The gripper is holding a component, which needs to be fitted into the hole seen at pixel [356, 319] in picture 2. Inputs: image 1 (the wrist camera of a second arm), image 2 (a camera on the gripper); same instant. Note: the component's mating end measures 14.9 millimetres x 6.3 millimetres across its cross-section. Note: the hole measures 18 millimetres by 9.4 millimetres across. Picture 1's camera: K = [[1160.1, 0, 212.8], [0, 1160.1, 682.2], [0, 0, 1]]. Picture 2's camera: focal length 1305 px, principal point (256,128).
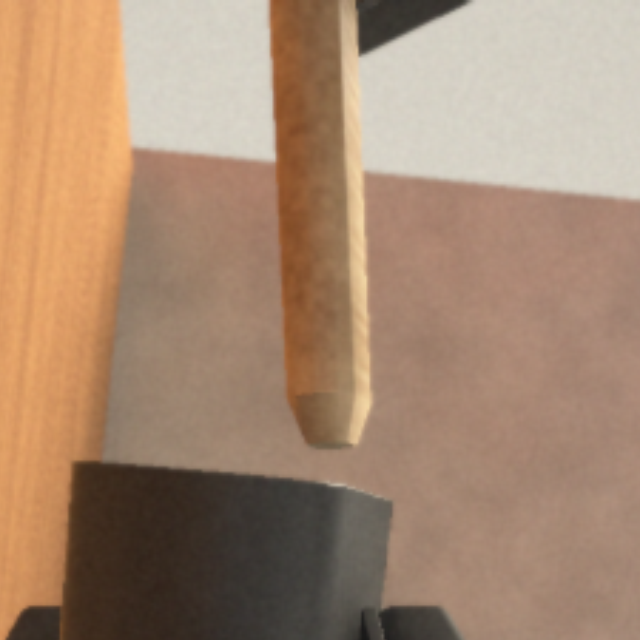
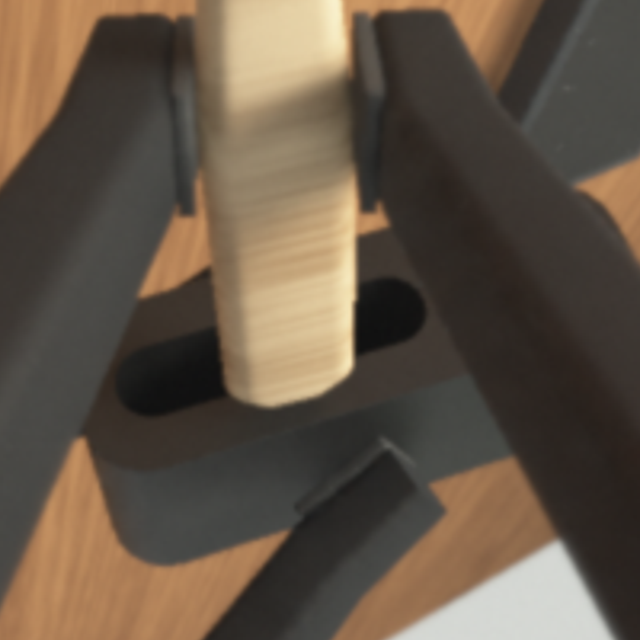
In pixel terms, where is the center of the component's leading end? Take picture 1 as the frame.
(332,445)
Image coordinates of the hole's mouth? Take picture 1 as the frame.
(268,485)
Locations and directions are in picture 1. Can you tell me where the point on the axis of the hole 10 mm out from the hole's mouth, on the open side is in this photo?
(278,387)
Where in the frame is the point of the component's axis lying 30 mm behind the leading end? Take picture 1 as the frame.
(318,106)
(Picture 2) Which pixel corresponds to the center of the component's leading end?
(290,387)
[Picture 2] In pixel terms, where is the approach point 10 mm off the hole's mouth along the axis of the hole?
(361,281)
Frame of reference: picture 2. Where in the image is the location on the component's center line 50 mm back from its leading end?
(272,86)
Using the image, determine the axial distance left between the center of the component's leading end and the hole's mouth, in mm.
3.9 mm
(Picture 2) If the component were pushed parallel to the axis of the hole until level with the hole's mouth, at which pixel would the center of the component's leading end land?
(289,400)
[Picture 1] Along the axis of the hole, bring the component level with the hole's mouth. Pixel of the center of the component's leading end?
(327,488)
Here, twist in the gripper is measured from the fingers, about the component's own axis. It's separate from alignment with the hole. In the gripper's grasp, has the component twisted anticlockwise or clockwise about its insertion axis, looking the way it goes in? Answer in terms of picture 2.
Anticlockwise
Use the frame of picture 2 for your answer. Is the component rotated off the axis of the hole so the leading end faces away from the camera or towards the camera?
Towards
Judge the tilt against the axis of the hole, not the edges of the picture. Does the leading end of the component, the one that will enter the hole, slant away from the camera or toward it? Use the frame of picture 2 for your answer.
toward
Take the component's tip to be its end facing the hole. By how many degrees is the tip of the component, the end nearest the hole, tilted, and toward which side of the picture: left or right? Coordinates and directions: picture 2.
3° to the right
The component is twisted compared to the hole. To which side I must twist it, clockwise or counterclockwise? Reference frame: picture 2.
Counterclockwise
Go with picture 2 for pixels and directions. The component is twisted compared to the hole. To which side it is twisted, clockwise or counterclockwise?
Clockwise
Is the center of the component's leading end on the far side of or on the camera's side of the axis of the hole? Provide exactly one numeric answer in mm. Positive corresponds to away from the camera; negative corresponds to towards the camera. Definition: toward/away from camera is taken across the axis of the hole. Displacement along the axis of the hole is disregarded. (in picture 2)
-11.5
